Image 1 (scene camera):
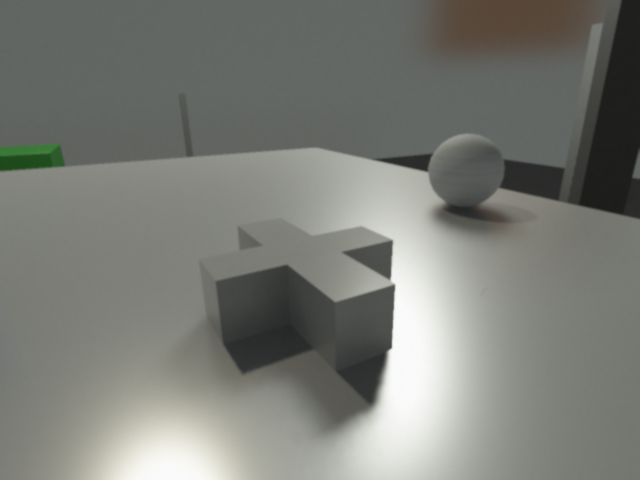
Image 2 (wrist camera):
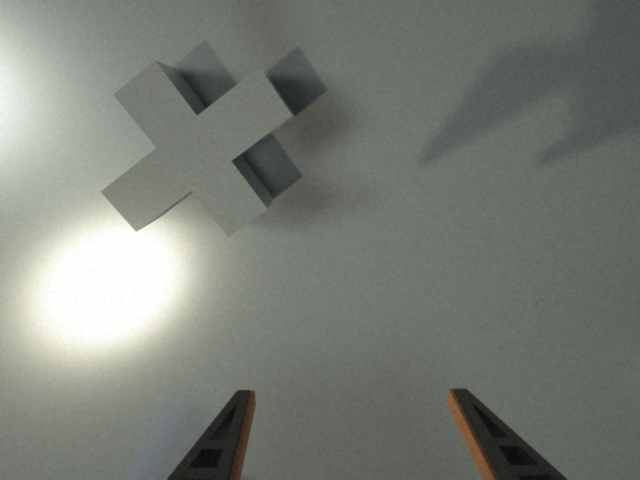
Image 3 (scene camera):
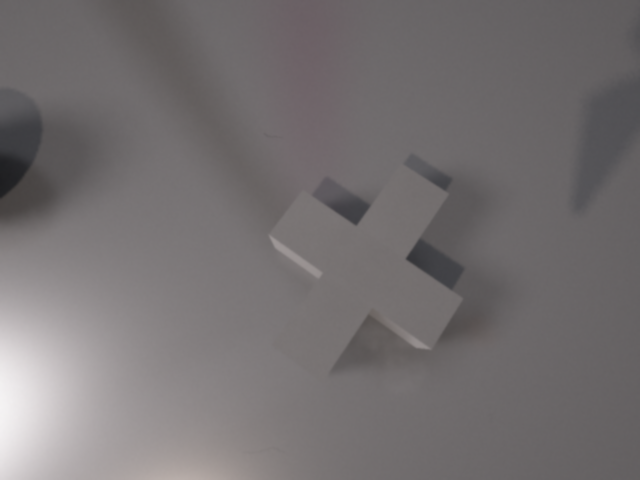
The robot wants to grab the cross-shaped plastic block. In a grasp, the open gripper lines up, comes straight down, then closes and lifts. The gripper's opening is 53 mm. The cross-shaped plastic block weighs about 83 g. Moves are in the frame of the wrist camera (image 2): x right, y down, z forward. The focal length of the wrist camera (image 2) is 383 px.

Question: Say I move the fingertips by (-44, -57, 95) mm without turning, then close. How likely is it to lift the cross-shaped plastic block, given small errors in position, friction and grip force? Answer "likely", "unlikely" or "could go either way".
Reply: unlikely
